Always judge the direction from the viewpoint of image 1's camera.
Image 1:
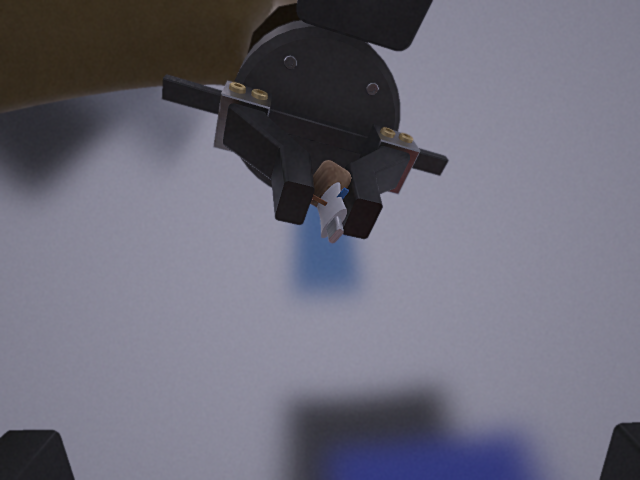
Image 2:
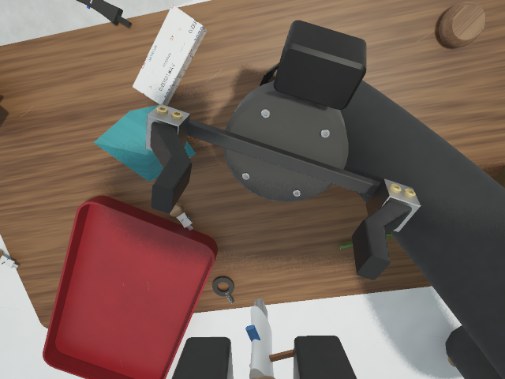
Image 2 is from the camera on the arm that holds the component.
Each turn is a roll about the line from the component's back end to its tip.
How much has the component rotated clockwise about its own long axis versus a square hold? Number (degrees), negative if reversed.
18
